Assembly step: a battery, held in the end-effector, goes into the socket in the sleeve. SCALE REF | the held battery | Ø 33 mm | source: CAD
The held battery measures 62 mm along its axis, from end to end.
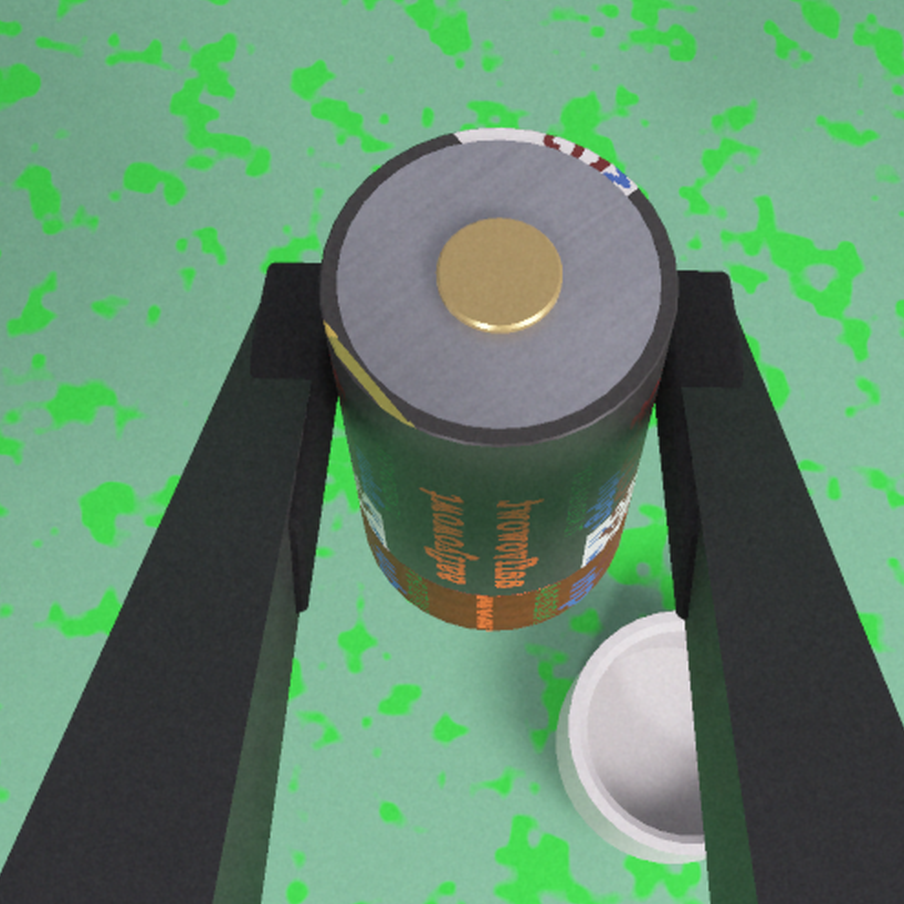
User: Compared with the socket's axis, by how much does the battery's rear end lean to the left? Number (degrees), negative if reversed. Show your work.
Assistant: Leading end at x=494, y=503
50 mm back along its center line: x=498, y=330
If it were straight, that would be at x=537, y=358
The difference has a component of 39.4 px to the left
At about 10.23 px/mm, that's 39.4 / 10.23 = 3.9 mm
Its rear end leans asin(3.9 / 50) = 4° that way, so its leading end points to the right
So: 4

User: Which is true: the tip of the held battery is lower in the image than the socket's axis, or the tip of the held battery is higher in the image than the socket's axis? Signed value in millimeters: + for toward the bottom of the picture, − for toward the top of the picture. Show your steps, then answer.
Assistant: Leading end at x=494, y=503, socket at x=688, y=729
Gap along the axis ≈ 82.7 mm
Pushed straight in, it lands at x=453, y=638
Its miss has a component of 87.5 px toward the top of the picture
Scale that way ≈ 5.83 px/mm
Offset = 87.5 / 5.83 = 15.0 mm
So: -15.0

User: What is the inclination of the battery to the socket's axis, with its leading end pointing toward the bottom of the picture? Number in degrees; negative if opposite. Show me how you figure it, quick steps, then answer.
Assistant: Leading end at x=494, y=503
50 mm back along its center line: x=498, y=330
If it were straight, that would be at x=537, y=358
The difference has a component of 27.6 px toward the top of the picture
At about 9.53 px/mm, that's 27.6 / 9.53 = 2.9 mm
Its rear end leans asin(2.9 / 50) = 3° that way, so its leading end points toward the bottom of the picture
So: 3

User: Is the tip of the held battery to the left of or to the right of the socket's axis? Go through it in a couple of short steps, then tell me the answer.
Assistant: Leading end at x=494, y=503, socket at x=688, y=729
Gap along the axis ≈ 82.7 mm
Pushed straight in, it lands at x=453, y=638
Its miss has a component of 234.1 px to the left
Scale that way ≈ 5.77 px/mm
Offset = 234.1 / 5.77 = 40.6 mm
So: Left
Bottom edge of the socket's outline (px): x=692, y=834
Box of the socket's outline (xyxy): [588, 629, 787, 834]
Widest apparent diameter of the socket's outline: 208 px
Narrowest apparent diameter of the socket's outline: 195 px
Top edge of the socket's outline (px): x=684, y=629
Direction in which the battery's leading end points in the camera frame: [-0.02, 0.42, 0.91]
